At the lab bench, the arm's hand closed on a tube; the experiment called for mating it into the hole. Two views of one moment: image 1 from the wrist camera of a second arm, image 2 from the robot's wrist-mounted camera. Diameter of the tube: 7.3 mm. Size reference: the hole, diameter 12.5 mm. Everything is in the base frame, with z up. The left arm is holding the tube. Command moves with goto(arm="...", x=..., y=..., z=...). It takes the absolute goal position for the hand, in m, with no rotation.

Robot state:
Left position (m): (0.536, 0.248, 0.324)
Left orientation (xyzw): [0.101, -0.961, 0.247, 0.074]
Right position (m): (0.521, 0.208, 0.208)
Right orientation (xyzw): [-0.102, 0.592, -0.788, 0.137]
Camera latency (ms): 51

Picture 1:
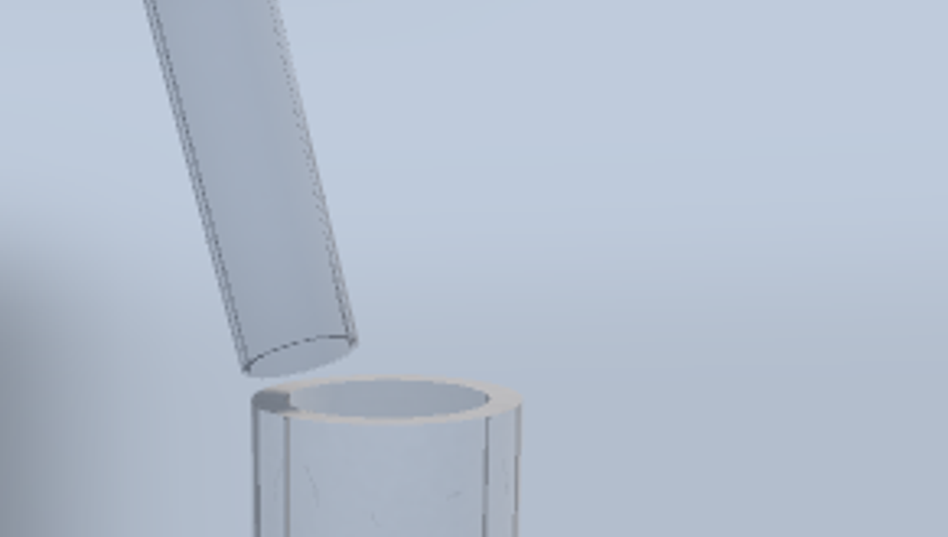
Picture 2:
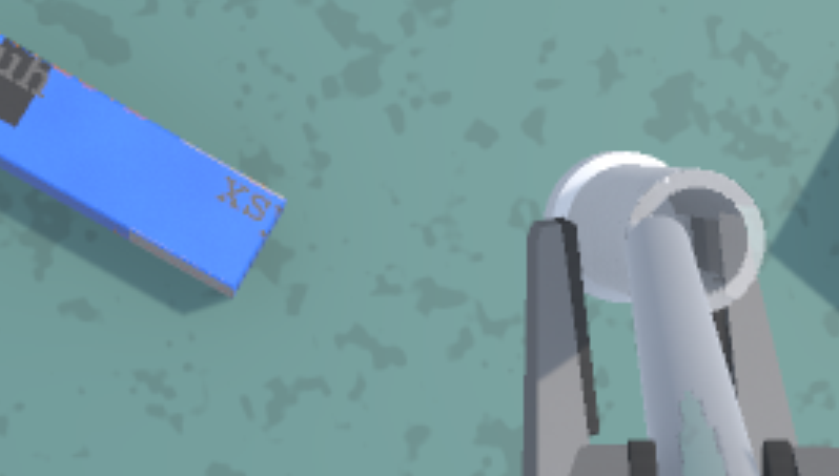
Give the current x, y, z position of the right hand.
(0.521, 0.208, 0.208)
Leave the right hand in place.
goto(arm="right", x=0.521, y=0.208, z=0.208)
